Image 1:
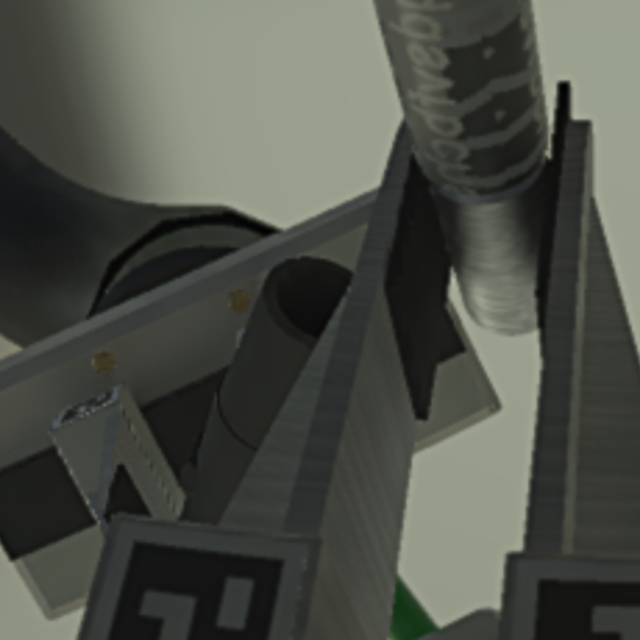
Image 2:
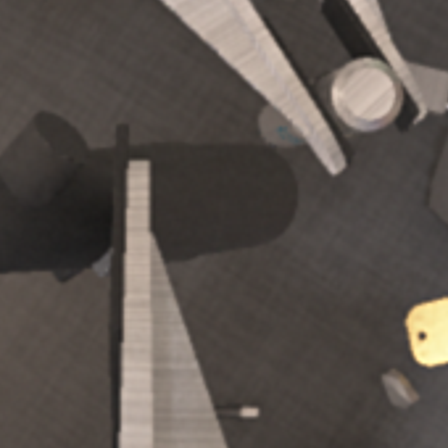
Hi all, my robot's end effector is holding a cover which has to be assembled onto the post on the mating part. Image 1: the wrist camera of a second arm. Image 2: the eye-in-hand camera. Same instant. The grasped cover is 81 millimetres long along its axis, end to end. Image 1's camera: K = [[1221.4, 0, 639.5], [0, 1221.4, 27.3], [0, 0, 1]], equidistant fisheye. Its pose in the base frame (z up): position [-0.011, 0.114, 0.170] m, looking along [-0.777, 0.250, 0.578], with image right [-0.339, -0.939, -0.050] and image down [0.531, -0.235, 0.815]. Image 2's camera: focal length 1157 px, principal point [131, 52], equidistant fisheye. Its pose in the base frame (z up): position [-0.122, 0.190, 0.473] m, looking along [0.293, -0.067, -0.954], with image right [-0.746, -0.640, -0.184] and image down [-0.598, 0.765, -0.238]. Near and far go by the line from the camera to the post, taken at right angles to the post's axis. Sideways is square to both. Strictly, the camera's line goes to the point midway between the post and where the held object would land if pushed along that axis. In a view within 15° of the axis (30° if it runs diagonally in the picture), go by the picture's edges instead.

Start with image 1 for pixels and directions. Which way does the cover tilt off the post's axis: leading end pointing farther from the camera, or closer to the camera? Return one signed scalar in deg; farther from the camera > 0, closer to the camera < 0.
3
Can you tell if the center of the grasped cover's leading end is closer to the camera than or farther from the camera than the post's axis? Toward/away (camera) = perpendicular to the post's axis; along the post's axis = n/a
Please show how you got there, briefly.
Leading end at [323, 302], post at [515, 297]
Gap along the axis ≈ 8.7 mm
Pushed straight on, it lands at [307, 267]
Its miss has a component of 96.0 px farther from the camera
Scale that way ≈ 6.9 px/mm
Offset = 96.0 / 6.9 = 13.9 mm
So: farther
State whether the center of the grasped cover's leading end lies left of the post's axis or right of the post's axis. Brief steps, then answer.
Leading end at [323, 302], post at [515, 297]
Gap along the axis ≈ 8.7 mm
Pushed straight on, it lands at [307, 267]
Its miss has a component of 186.7 px left
Scale that way ≈ 8.14 px/mm
Offset = 186.7 / 8.14 = 22.9 mm
So: left
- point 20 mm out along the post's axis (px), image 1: [532, 371]
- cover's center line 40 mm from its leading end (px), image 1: [248, 465]
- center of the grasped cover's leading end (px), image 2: [252, 194]
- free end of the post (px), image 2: [369, 93]
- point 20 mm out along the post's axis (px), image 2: [394, 85]
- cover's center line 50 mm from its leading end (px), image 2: [65, 210]
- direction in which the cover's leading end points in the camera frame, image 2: [0.55, 0.06, 0.83]
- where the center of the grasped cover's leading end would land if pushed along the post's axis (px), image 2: [248, 193]
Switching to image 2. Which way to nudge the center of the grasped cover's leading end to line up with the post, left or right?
right
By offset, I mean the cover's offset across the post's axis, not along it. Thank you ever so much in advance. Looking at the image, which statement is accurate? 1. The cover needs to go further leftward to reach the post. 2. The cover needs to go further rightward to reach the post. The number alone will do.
2
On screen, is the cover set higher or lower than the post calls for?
lower
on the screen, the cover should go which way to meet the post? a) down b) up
b
